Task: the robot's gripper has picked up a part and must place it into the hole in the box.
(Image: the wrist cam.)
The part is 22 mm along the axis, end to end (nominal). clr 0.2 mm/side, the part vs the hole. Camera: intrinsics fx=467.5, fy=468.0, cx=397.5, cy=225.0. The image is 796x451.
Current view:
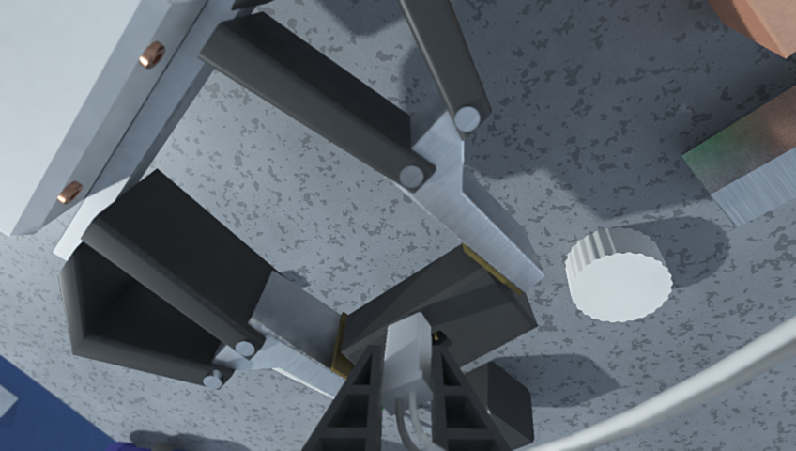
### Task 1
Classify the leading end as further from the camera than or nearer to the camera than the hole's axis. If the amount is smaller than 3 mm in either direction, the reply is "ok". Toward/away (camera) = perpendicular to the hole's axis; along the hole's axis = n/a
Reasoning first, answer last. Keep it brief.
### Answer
Leading end at [409, 326], hole at [431, 345]
Gap along the axis ≈ 1.5 mm
Pushed straight in, it lands at [409, 322]
Its miss has a component of 23.5 px nearer to the camera
Scale that way ≈ 3.17 px/mm
Offset = 23.5 / 3.17 = 7.4 mm
So: nearer

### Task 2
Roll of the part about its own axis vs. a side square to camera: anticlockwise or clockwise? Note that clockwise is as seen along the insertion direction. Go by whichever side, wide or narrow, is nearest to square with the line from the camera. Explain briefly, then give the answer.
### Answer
Across its leading end, its midline runs from [393, 333] to [426, 319]
Square to the camera, that would run from [390, 325] to [428, 327]
So it's rolled about 33° anticlockwise
So: anticlockwise

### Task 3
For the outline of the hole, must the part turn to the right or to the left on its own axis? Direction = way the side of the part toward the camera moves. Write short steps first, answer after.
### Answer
Across its leading end, its midline runs from [393, 333] to [426, 319]
Matched to the hole, that would run from [394, 335] to [424, 317]
So it's rolled about 7° to the right
So: left

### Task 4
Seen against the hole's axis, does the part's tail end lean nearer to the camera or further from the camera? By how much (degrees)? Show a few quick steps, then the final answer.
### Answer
If it were straight, the part would be seen about 40° from end-on
It's seen about 37° from end-on
Its tail end leans 40 - 37 = 3° nearer to the camera, so its leading end points further from the camera
So: nearer, 3°

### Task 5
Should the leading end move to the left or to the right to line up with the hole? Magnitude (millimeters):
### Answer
right, 5.2 mm

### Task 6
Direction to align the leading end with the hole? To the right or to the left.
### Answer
right

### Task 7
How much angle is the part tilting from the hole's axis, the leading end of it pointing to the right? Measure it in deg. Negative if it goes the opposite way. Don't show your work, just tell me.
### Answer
2

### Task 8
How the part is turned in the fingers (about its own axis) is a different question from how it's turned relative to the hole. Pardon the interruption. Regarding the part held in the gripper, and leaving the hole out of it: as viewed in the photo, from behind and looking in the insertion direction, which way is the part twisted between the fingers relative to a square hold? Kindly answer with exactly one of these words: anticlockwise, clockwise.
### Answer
anticlockwise

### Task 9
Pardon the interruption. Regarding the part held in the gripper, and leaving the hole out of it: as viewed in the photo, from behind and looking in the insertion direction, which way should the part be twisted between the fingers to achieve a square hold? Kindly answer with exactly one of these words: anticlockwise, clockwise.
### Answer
clockwise

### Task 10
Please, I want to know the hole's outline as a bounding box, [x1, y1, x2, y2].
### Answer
[409, 329, 453, 360]

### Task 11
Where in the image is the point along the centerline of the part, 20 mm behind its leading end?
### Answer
[406, 388]

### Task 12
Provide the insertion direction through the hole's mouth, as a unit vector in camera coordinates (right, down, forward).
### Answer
[0.02, -0.47, 0.88]

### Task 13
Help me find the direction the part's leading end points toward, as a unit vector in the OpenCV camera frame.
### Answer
[0.06, -0.42, 0.91]

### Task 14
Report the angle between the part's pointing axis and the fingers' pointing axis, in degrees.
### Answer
18°
